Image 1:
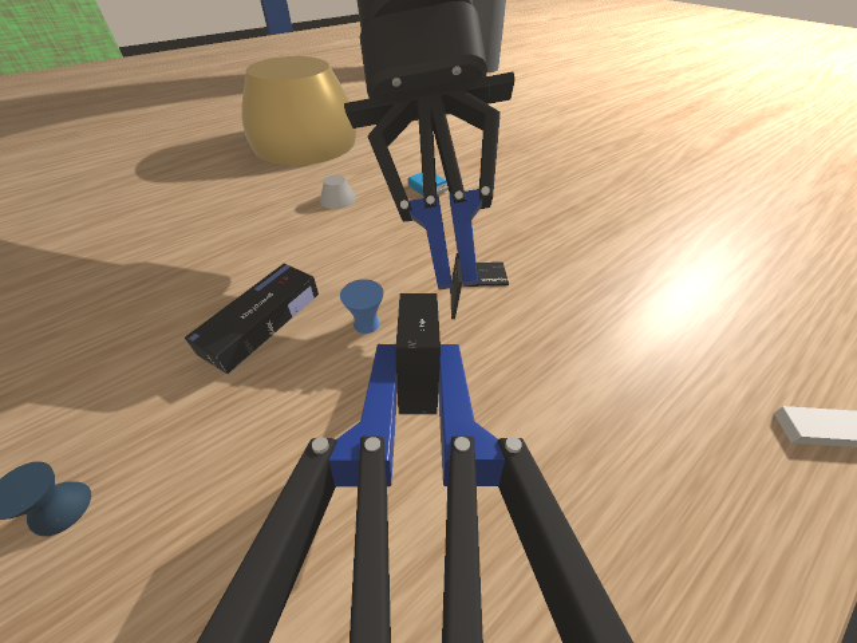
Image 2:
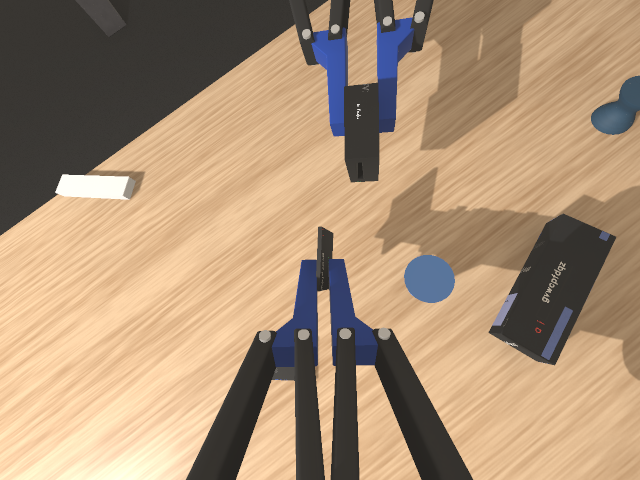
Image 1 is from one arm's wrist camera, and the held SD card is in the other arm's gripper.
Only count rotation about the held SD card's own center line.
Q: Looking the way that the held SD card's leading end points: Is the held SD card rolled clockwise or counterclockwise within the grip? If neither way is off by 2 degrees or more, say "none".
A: Counterclockwise
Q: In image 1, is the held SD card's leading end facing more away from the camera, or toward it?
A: Toward
